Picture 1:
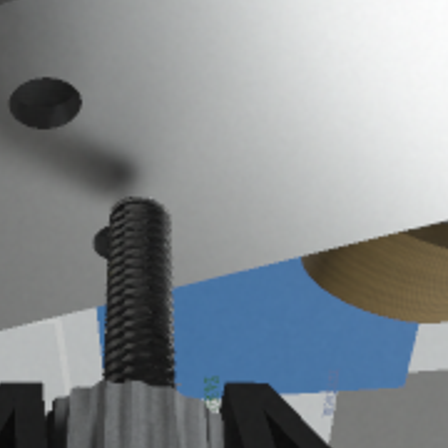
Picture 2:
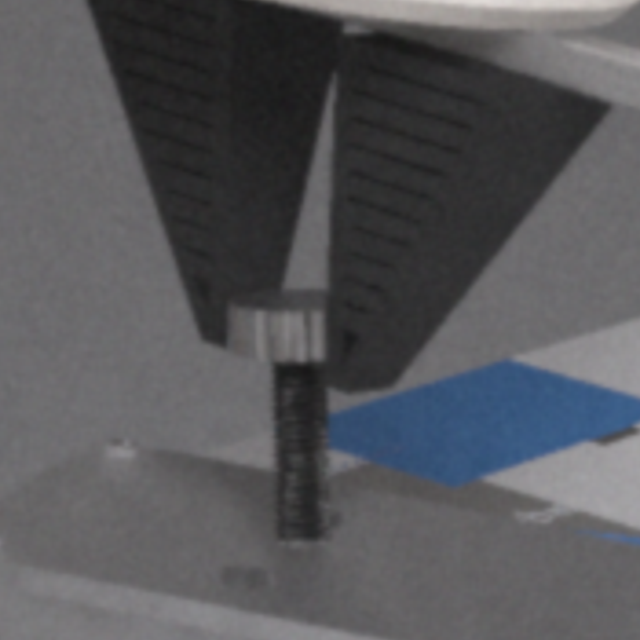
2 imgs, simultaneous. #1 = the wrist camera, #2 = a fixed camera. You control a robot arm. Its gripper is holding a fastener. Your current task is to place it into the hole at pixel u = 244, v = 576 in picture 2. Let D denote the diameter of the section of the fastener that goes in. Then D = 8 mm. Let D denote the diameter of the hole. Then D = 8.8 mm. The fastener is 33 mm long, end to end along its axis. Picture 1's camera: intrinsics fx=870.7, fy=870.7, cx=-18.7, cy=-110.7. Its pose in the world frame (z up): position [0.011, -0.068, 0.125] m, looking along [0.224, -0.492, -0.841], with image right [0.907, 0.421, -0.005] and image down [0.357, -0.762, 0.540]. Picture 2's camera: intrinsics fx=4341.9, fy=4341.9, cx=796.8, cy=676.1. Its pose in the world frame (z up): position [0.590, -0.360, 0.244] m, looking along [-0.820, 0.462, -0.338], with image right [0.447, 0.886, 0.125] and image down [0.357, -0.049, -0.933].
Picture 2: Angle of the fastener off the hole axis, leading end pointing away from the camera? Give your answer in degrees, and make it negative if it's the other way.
-6
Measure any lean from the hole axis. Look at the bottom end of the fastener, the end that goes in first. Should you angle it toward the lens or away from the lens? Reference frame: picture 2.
away
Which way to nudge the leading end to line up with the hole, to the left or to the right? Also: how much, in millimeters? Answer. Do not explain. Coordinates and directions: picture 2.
Left, 7.5 mm
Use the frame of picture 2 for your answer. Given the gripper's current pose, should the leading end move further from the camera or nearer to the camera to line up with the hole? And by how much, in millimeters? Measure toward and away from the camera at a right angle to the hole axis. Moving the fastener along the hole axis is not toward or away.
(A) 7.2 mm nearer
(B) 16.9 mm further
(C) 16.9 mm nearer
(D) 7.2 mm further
A
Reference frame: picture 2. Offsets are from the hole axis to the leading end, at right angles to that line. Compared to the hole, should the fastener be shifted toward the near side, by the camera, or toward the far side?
Toward the near side, 7.2 mm.
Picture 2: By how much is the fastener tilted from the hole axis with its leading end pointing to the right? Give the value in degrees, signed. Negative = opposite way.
6
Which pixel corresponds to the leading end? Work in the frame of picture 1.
(140, 215)
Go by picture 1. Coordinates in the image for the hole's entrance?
(124, 242)
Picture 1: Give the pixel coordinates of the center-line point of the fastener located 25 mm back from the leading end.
(138, 418)
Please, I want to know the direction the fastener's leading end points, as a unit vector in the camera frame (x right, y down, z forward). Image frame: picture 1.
[0.16, -0.53, 0.83]
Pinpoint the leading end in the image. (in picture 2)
(303, 540)
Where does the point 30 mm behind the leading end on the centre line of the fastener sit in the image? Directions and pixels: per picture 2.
(298, 322)
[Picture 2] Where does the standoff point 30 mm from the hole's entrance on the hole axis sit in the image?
(262, 363)
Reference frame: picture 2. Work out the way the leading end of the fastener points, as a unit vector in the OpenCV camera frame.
[-0.01, 0.97, 0.25]
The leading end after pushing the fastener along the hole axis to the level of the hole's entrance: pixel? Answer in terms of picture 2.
(301, 564)
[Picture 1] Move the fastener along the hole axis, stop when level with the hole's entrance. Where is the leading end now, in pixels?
(136, 192)
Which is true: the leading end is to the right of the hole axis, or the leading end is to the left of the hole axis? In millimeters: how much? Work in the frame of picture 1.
Right, 2.6 mm
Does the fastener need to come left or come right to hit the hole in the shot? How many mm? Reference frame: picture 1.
Left, 2.6 mm
